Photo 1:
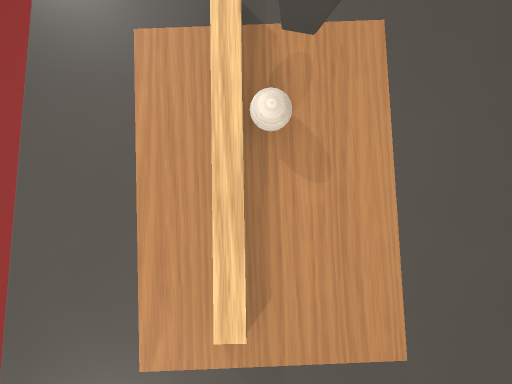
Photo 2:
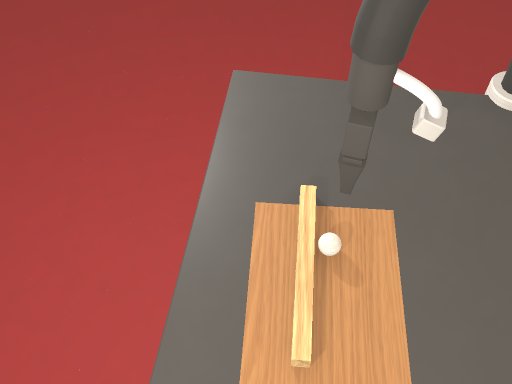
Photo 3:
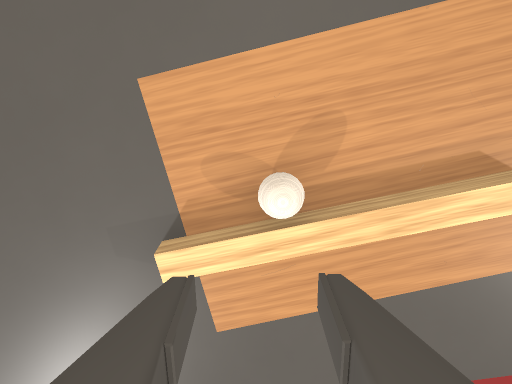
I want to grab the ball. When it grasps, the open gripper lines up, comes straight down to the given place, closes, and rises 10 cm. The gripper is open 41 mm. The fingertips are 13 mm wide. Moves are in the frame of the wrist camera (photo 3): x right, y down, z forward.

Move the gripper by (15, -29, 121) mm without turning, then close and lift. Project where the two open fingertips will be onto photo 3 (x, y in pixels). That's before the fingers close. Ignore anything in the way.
(249, 199) and (308, 198)

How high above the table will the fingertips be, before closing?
24 mm

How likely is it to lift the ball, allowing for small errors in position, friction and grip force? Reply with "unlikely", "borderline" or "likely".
borderline

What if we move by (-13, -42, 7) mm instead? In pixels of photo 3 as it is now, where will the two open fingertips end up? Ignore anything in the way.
(164, 167) and (278, 166)

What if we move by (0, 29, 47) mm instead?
(213, 324) and (299, 322)

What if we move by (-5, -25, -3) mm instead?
(177, 218) and (302, 216)

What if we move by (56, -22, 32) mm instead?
(339, 219) and (435, 218)

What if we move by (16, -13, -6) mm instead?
(241, 257) and (370, 255)

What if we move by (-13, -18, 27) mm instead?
(176, 230) and (275, 229)

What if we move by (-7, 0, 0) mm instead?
(176, 292) and (297, 290)

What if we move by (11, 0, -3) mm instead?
(229, 294) and (353, 292)
